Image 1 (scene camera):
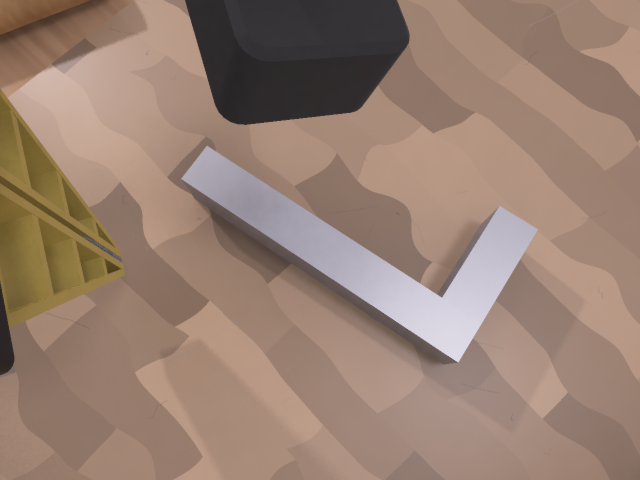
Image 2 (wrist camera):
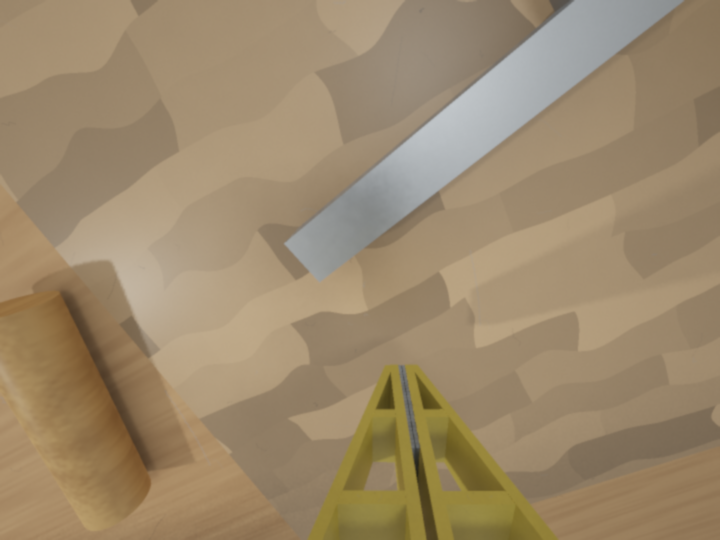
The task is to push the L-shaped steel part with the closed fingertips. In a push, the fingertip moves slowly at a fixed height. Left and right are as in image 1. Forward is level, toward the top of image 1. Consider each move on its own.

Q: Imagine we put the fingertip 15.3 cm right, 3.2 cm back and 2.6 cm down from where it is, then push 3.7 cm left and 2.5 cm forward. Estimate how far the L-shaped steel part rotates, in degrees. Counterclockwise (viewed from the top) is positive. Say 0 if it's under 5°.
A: 0

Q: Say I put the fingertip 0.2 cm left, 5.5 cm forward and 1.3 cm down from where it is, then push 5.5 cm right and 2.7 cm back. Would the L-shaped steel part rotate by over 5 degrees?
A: No

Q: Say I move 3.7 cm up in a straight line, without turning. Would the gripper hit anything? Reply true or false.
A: false
